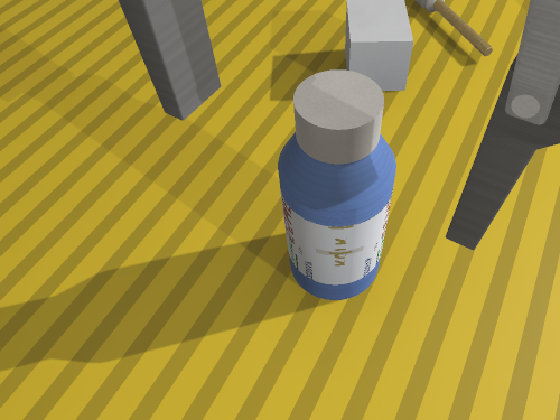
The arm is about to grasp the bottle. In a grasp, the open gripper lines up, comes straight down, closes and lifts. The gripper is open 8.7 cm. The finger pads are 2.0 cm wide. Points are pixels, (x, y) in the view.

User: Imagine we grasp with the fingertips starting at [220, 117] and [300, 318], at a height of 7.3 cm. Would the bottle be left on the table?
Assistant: Yes.
